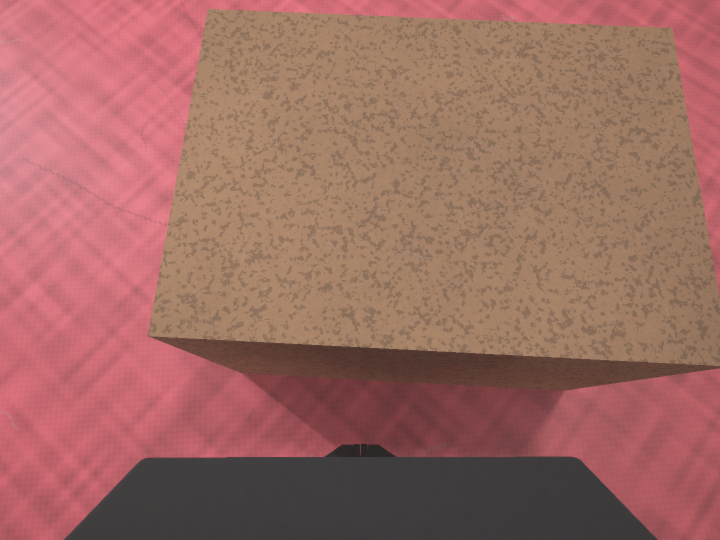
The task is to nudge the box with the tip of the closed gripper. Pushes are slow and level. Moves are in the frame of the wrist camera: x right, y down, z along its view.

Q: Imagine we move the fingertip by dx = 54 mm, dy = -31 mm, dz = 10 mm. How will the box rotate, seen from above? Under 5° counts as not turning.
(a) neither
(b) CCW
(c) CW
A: b
